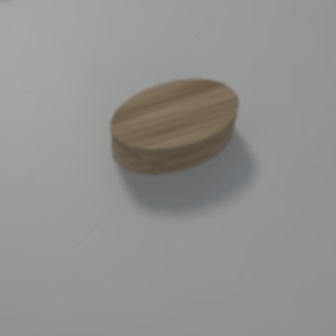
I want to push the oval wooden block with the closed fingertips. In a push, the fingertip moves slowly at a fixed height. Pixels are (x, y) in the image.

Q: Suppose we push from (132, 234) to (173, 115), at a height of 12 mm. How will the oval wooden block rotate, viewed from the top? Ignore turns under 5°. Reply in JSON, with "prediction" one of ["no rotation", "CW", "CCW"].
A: {"prediction": "CW"}
